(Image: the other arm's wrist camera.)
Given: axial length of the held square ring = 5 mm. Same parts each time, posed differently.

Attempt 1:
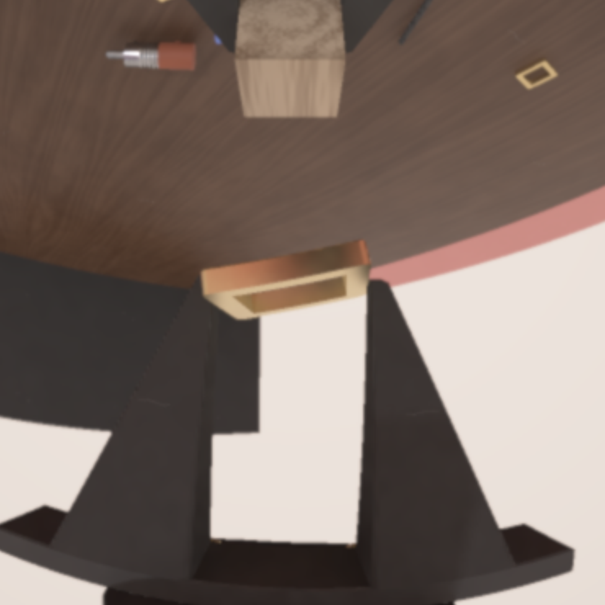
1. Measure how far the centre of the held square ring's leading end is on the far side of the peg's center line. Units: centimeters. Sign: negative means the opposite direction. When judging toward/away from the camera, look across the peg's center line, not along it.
1.7

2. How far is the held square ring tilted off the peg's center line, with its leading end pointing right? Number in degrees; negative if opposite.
-10
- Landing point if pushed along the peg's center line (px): [291, 132]

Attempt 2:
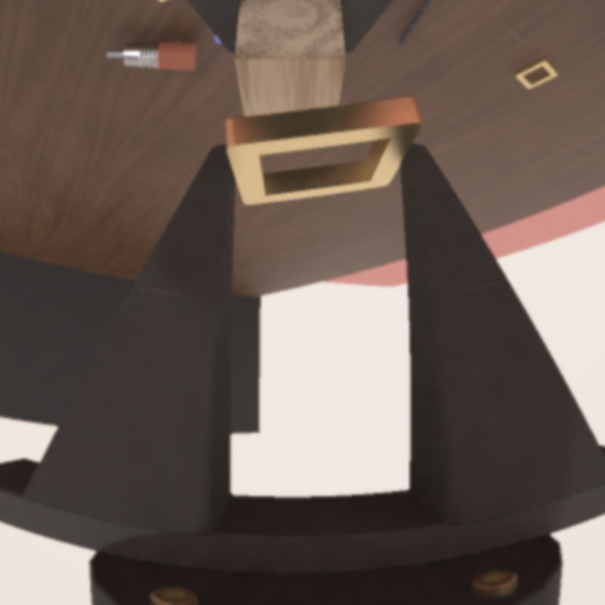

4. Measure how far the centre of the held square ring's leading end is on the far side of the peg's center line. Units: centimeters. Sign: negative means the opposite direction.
-0.3

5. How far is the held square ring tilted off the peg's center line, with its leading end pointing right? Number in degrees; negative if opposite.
-8
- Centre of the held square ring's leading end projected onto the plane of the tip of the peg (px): [315, 80]

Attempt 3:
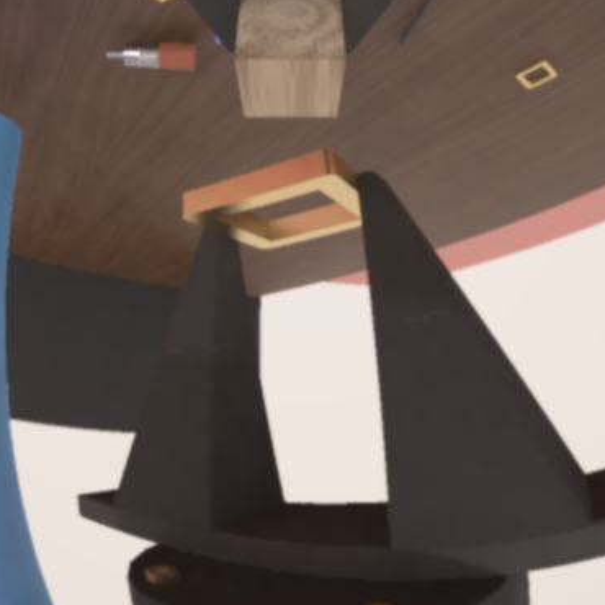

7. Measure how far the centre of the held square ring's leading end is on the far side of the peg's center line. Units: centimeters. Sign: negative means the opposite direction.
0.7

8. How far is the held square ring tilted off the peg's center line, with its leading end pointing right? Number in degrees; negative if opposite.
-6
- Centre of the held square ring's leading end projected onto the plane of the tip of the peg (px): [289, 109]

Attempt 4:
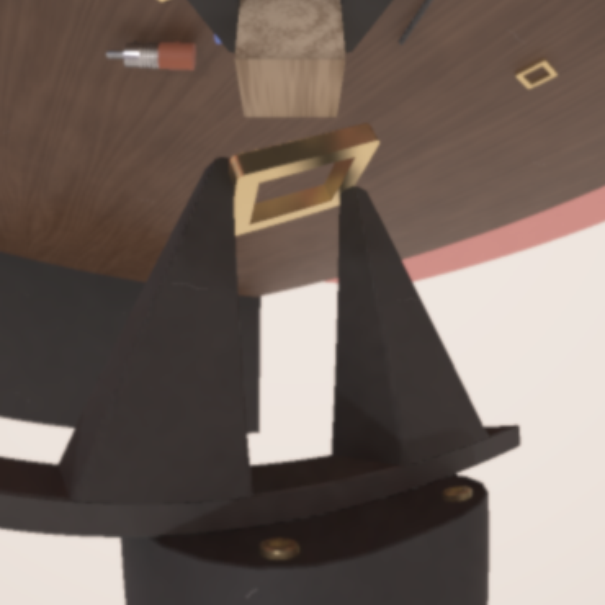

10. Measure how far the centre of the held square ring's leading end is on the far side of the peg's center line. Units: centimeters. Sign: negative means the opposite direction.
1.5

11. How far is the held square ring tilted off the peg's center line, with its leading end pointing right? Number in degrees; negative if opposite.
-21
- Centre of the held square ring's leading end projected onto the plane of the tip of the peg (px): [291, 129]

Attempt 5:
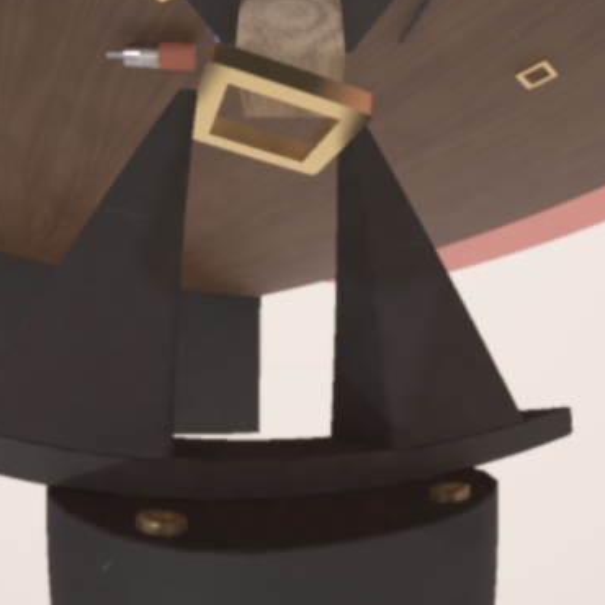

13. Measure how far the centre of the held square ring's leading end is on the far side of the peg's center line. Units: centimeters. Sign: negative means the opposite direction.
0.0

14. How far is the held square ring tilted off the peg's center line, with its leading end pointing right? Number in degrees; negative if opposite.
10
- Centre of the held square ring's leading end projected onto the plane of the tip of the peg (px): [274, 91]

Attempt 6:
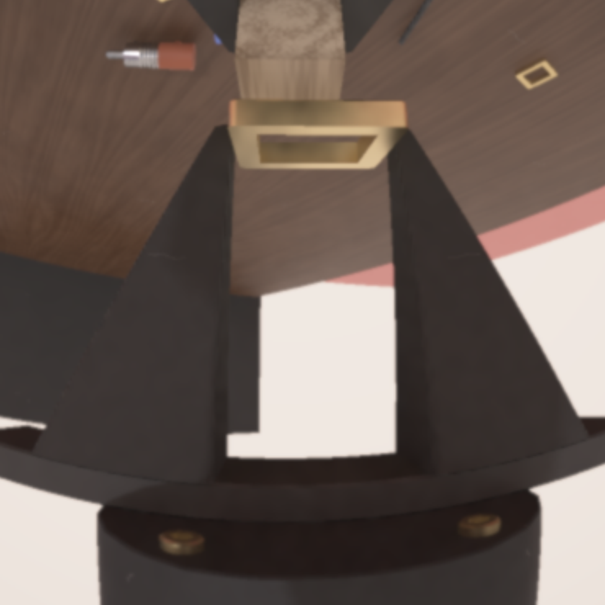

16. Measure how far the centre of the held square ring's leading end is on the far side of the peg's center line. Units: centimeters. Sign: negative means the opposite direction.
0.1

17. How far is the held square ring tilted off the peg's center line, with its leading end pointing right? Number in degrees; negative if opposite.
0
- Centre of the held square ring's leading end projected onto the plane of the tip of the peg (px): [311, 94]

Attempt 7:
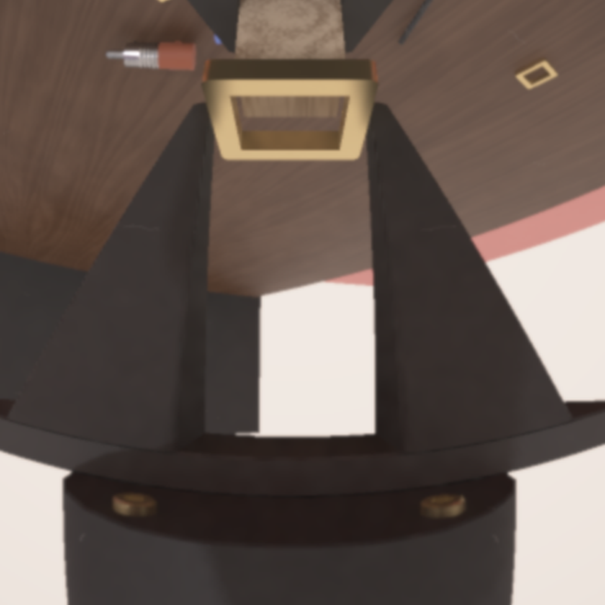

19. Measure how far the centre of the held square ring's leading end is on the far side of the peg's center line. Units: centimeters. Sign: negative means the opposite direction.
0.0

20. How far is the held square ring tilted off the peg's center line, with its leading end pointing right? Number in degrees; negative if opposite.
0
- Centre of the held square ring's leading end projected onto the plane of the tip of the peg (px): [290, 90]

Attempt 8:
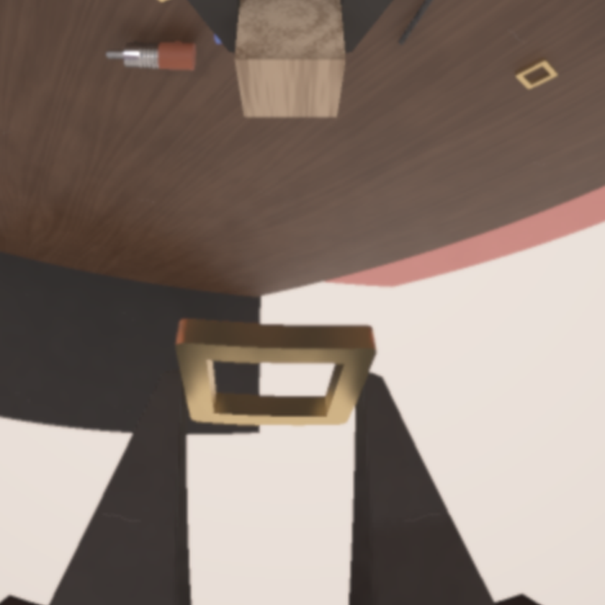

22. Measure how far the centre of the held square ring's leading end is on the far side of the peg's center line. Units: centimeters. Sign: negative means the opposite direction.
0.8

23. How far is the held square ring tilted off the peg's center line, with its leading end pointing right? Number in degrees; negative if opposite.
-1
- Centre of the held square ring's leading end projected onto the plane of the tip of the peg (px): [276, 111]
